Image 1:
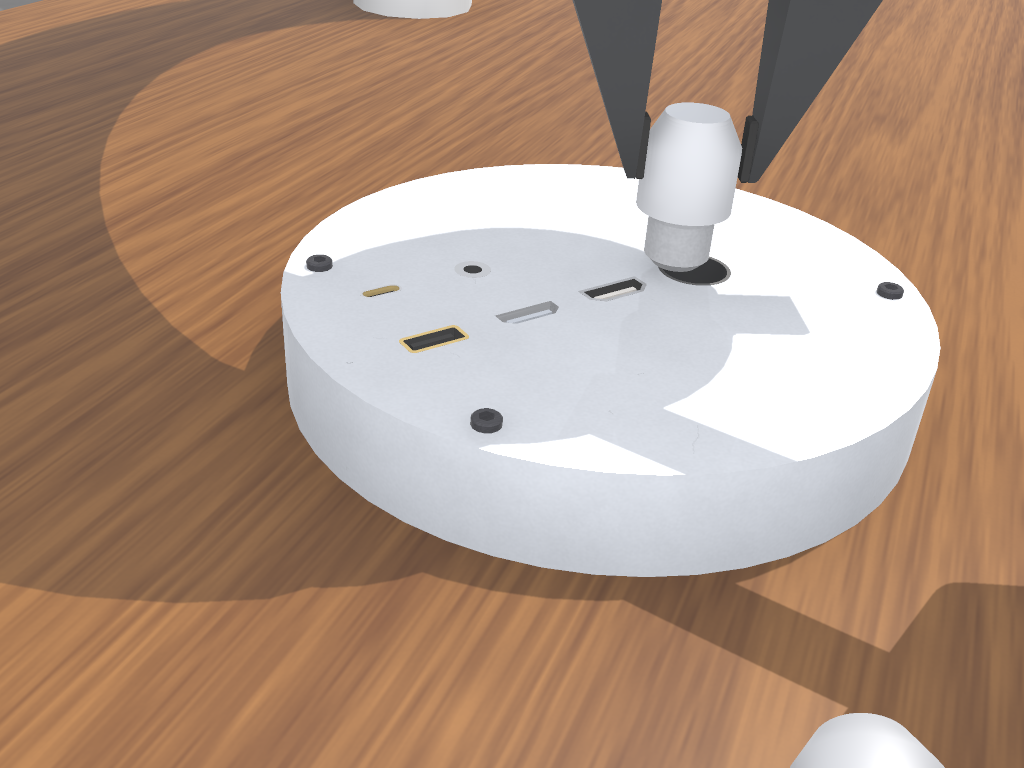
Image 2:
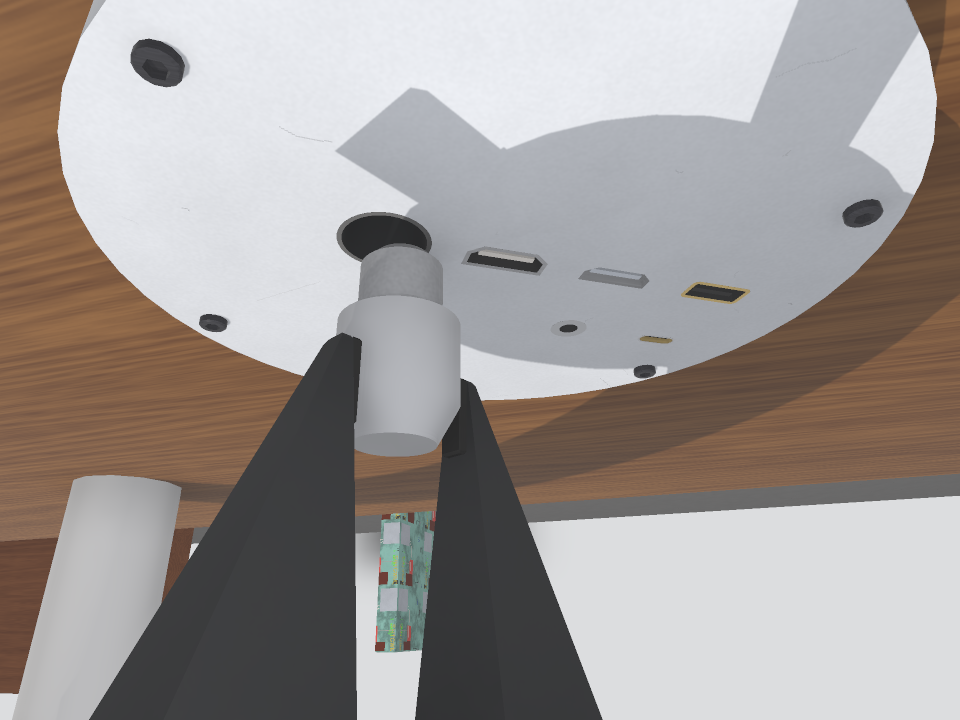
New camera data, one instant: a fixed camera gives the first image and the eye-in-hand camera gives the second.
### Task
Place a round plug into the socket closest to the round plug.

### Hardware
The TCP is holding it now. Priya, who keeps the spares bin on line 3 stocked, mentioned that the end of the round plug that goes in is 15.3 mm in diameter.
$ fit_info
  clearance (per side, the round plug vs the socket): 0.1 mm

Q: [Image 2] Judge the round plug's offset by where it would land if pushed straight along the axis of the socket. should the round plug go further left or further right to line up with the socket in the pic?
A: further left

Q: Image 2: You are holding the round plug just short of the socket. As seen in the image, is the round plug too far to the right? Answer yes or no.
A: Yes

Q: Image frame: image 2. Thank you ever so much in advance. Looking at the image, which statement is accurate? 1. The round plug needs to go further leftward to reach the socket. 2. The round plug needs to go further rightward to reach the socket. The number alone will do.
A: 1

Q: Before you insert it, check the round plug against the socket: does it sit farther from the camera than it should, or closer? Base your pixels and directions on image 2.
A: Farther

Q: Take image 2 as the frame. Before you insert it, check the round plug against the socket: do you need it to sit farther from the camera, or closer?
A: Closer

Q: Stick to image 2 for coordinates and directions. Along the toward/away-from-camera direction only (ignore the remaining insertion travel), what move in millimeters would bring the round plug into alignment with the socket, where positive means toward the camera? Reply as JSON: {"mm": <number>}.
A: {"mm": 3.3}
